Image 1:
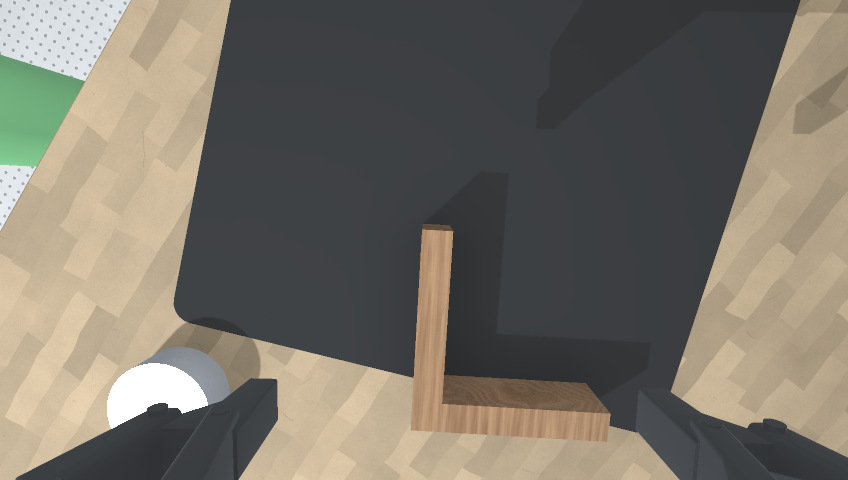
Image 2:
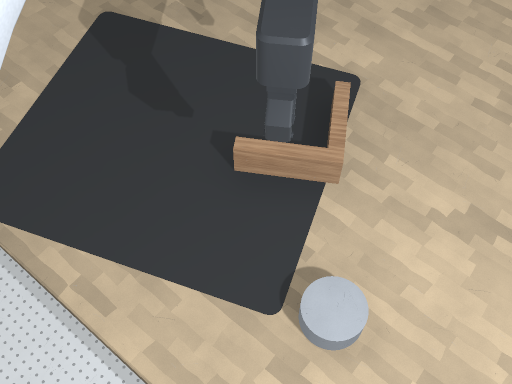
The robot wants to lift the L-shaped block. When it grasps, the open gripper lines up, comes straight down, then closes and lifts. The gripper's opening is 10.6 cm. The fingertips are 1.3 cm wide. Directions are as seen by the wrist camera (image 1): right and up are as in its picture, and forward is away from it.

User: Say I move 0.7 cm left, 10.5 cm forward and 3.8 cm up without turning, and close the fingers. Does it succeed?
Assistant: Yes

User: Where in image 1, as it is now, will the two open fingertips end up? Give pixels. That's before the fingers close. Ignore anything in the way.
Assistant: (329, 257) and (529, 262)

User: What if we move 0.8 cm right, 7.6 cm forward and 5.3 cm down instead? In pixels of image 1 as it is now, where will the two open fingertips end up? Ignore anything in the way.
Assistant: (349, 454) and (577, 460)

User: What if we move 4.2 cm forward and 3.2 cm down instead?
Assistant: (313, 443) and (585, 451)

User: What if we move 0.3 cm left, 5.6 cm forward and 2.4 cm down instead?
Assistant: (315, 410) and (567, 416)

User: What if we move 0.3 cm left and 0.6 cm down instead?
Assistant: (268, 421) and (628, 431)

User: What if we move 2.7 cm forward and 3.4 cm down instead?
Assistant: (302, 467) and (600, 475)

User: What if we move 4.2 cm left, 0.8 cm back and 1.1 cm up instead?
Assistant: (114, 370) and (498, 380)

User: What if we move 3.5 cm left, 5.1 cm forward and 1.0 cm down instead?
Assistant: (233, 379) and (492, 385)

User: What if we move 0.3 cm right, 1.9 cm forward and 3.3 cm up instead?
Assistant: (303, 282) and (618, 290)
